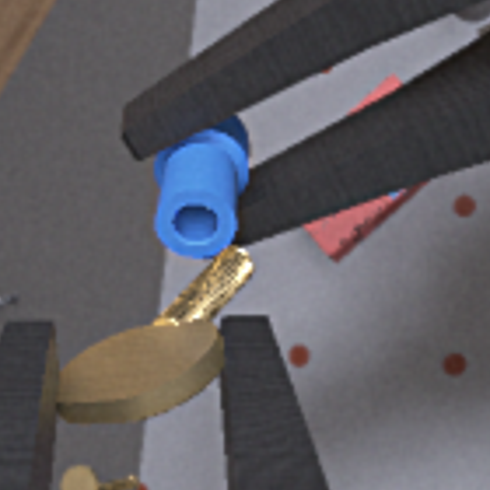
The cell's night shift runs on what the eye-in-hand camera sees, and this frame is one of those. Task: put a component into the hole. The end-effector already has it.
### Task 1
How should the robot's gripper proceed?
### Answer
Swing the component's rear end 26° right, pivoting on its tip. Shift the component 6 mm left and 3 mm closer to the camera. Then slide it straight in.
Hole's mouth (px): (195,225)
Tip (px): (237,262)
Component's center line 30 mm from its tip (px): (103,407)
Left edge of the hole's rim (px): (173,223)
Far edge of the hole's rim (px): (194,243)
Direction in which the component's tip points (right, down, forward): [0.52, -0.48, 0.70]
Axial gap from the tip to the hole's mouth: 4 mm
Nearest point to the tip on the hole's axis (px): (194,240)
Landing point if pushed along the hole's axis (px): (237,246)
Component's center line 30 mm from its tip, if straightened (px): (229,432)
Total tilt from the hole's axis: 26°
